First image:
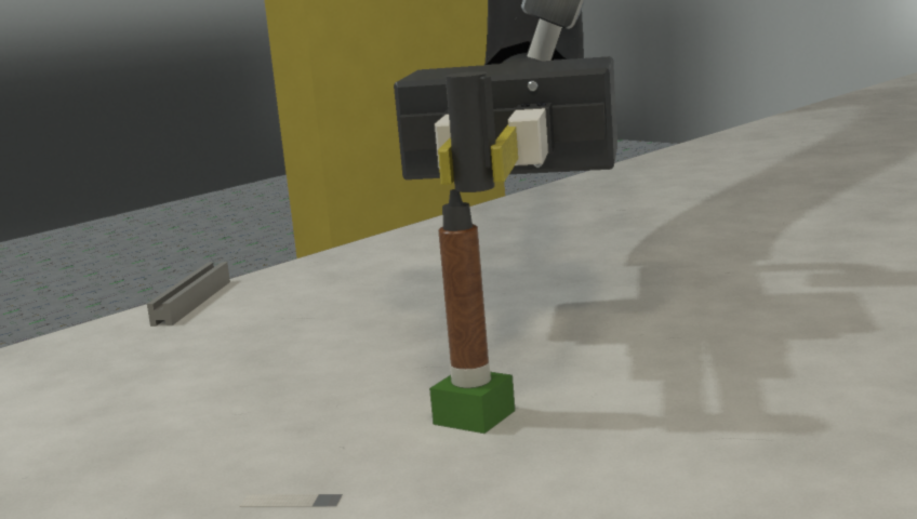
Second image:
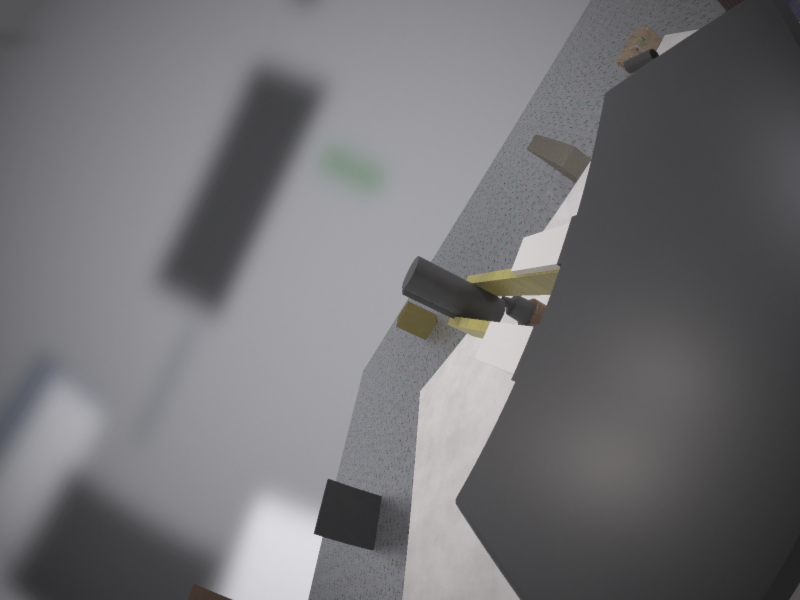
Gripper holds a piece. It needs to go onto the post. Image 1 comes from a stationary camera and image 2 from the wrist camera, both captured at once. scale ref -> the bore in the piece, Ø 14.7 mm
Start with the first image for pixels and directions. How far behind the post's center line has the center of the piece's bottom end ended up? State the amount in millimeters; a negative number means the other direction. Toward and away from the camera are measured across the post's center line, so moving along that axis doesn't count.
-1.1
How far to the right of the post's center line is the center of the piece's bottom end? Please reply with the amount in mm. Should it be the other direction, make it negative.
8.9
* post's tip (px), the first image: (454, 189)
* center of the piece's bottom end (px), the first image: (474, 188)
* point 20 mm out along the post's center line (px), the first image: (450, 144)
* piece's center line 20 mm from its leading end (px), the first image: (471, 142)
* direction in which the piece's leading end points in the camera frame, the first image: [0.08, 0.96, 0.26]
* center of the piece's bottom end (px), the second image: (495, 314)
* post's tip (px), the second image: (502, 299)
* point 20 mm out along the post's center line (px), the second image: (470, 282)
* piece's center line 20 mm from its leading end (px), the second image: (463, 298)
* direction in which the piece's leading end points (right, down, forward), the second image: [0.89, 0.42, 0.17]
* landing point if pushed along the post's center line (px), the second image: (496, 315)
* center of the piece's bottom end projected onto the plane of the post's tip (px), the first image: (474, 188)
